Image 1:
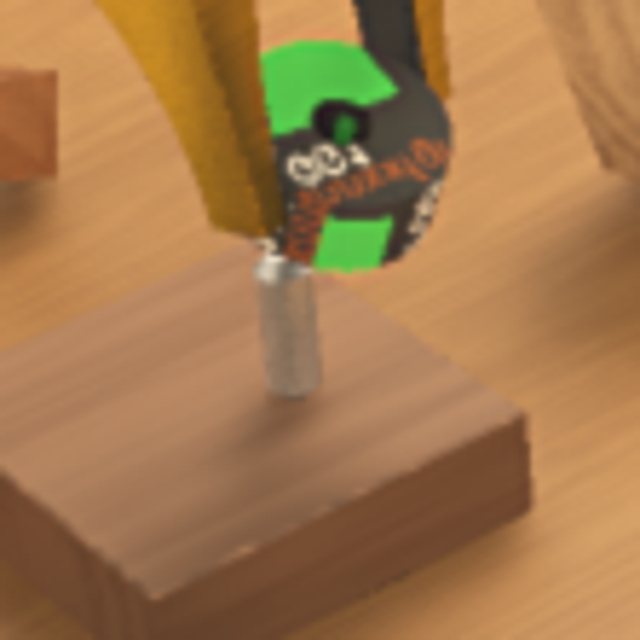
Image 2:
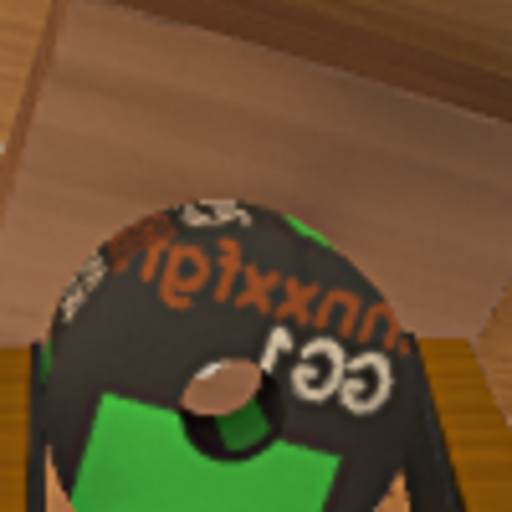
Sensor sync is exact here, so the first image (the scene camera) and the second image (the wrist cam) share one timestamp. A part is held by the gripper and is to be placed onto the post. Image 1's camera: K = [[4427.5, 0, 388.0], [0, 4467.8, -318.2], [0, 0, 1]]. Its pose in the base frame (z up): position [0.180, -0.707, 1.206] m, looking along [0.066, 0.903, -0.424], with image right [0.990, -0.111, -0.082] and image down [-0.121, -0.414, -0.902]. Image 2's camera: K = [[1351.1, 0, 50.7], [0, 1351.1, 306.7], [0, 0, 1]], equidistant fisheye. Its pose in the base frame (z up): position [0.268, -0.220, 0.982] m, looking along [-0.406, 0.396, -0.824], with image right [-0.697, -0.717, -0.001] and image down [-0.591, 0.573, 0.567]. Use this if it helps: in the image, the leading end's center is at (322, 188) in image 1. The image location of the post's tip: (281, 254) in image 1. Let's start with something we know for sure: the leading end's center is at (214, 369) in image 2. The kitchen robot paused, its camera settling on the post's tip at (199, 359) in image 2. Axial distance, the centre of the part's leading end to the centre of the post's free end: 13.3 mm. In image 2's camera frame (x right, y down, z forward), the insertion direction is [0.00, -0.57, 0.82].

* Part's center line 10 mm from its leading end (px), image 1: (337, 137)
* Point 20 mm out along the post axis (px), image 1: (267, 131)
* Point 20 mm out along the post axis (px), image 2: (217, 488)
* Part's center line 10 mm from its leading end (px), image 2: (228, 401)
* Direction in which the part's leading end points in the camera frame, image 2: [-0.01, -0.23, 0.97]
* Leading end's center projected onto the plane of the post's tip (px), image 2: (201, 289)
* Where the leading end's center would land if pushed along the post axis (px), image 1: (331, 270)
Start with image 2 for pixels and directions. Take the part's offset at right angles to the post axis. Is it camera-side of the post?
Yes.
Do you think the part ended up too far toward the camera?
Yes
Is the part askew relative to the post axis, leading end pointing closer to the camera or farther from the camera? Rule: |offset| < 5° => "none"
Farther
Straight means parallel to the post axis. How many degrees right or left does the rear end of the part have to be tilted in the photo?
4° left.
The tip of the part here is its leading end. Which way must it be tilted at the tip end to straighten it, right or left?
right
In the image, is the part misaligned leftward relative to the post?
No
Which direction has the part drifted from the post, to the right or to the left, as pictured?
It has drifted to the right.
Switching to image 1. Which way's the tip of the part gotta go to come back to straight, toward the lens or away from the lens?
Toward
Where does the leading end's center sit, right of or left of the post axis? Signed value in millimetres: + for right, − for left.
6.8
